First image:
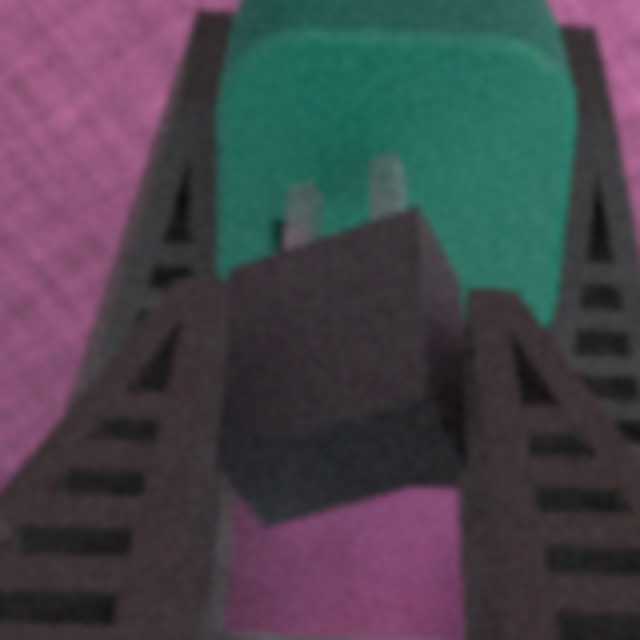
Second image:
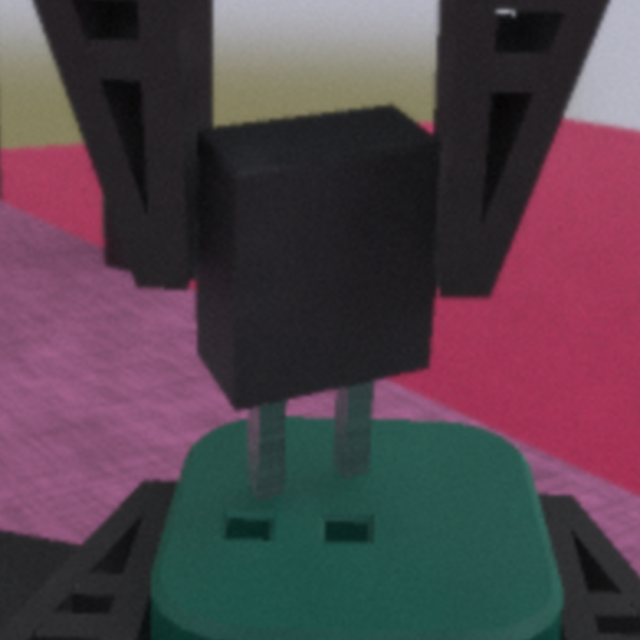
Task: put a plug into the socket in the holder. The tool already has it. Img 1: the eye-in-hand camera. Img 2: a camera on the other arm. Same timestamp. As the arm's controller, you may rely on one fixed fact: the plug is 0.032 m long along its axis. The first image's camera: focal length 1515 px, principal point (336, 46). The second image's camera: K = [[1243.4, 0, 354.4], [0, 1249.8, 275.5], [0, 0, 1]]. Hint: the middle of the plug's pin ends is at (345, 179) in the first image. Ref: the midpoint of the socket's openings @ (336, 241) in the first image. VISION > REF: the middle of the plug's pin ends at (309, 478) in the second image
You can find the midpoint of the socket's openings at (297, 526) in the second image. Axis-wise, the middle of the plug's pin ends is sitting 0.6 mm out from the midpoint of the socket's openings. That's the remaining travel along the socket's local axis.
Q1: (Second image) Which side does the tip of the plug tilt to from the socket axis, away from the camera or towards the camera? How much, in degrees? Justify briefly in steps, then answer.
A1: If it were straight, the plug would be seen about 61° from end-on
It's seen about 53° from end-on
Its rear end leans 61 - 53 = 8° towards the camera, so its tip points away from the camera
So: away, 8 degrees
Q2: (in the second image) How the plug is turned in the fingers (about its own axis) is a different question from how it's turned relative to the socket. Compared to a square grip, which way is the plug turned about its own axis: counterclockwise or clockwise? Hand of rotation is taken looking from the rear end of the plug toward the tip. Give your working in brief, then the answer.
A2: Across its tip, its midline runs from (253, 492) to (363, 464)
Square in the fingers, that would run from (249, 475) to (368, 480)
So it's rolled about 26° counterclockwise
So: counterclockwise
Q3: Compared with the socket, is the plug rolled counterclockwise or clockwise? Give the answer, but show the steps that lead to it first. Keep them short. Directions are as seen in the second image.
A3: Across its tip, its midline runs from (253, 492) to (363, 464)
Matched to the socket, that would run from (249, 475) to (368, 481)
So it's rolled about 26° counterclockwise
So: counterclockwise
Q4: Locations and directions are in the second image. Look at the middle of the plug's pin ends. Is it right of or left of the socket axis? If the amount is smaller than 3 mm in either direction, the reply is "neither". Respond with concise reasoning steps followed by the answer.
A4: Tip at (309, 478), socket at (297, 526)
Gap along the axis ≈ 0.6 mm
Pushed straight in, it lands at (308, 484)
Its miss has a component of 11.0 px right
Scale that way ≈ 11.86 px/mm
Offset = 11.0 / 11.86 = 0.9 mm
So: neither
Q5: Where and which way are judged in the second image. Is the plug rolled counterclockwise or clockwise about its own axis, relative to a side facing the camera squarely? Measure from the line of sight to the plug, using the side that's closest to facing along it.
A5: counterclockwise
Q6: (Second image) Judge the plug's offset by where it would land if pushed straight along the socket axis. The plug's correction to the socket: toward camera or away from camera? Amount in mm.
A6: Toward camera, 7.0 mm.
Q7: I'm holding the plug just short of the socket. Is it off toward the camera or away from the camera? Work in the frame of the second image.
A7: It's off away from the camera.
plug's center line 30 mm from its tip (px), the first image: (342, 447)
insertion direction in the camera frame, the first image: [0.03, -0.45, 0.89]
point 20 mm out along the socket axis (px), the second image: (301, 295)
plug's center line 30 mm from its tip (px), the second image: (319, 156)
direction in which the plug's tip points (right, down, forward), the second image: [-0.04, 0.88, 0.47]
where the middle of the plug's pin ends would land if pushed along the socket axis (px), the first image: (346, 176)
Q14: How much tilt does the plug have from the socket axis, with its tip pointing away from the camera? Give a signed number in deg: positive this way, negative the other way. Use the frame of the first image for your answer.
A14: -9
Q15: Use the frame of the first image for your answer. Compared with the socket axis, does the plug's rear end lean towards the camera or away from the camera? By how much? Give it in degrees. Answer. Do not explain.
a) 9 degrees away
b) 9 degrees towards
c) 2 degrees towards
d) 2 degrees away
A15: a
